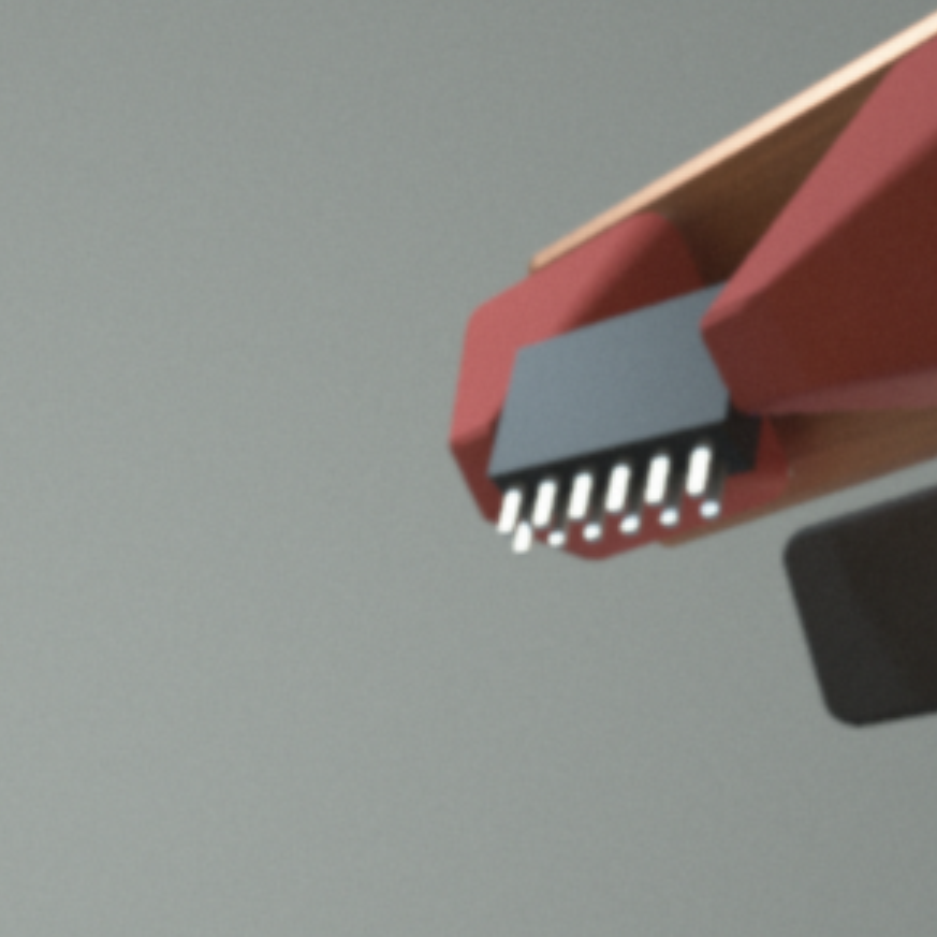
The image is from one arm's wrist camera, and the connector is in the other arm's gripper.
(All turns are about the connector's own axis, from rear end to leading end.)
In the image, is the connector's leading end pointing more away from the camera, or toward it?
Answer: toward
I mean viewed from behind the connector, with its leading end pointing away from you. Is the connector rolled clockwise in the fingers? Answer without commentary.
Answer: no
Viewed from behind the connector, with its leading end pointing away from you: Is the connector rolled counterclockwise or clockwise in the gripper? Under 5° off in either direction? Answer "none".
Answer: counterclockwise
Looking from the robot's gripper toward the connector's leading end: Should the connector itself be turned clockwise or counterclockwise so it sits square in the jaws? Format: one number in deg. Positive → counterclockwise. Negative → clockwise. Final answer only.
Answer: -14
